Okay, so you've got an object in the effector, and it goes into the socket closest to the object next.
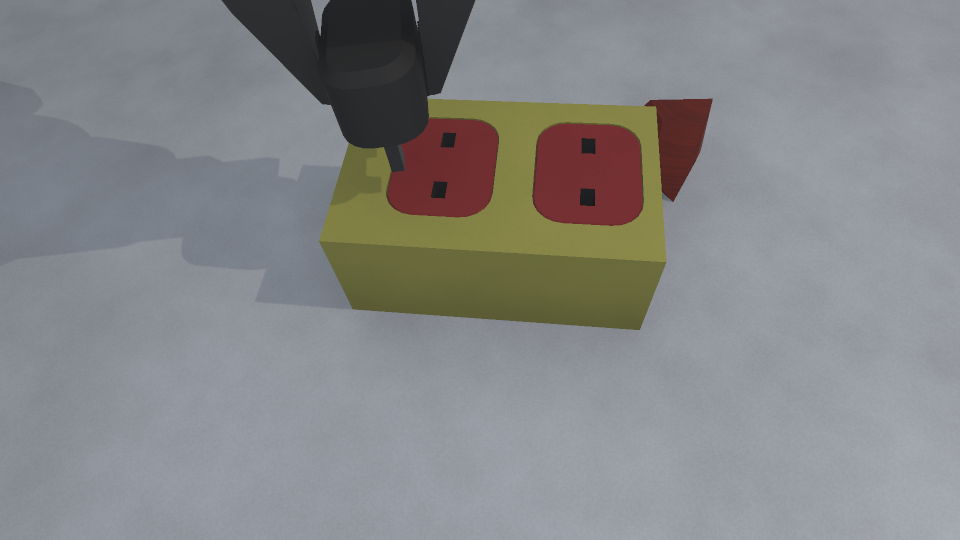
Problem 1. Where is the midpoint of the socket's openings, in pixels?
(444, 164)

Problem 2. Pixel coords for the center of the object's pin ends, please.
(397, 139)

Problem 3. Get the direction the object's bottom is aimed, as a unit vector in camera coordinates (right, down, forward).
[0.09, 0.53, 0.84]

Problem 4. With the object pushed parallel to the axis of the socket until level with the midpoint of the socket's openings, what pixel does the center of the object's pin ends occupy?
(403, 162)

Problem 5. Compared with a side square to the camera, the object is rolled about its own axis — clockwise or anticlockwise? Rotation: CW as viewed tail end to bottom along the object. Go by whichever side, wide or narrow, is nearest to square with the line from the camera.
clockwise

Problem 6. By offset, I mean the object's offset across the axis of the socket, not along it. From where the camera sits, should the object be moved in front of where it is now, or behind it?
in front

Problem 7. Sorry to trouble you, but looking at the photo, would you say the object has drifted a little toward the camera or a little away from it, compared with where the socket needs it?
away

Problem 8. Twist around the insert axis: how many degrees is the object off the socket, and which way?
12°, counterclockwise

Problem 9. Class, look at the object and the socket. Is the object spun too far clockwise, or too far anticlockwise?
anticlockwise

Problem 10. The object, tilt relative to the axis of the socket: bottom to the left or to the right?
right

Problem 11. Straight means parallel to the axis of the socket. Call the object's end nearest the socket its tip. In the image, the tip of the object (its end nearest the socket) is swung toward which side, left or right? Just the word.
right

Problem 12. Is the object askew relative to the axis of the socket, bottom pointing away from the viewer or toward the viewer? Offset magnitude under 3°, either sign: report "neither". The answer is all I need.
neither

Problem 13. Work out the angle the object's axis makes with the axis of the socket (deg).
2
